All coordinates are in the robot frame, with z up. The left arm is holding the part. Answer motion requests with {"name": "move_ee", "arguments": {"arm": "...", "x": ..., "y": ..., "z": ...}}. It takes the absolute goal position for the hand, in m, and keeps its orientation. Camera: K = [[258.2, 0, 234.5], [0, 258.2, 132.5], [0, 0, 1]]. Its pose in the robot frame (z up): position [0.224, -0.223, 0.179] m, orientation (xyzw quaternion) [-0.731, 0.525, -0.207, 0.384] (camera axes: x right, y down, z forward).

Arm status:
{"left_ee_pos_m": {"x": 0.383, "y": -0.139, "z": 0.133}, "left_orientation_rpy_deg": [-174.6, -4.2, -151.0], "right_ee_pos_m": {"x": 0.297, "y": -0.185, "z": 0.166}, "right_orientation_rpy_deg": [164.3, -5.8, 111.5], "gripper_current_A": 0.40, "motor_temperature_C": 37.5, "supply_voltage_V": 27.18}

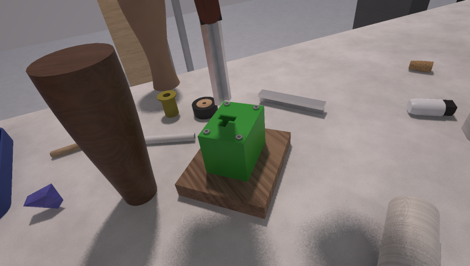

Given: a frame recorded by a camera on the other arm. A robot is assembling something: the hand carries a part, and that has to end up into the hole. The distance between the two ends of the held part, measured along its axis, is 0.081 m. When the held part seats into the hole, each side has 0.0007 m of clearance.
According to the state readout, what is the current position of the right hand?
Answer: {"x": 0.297, "y": -0.185, "z": 0.166}
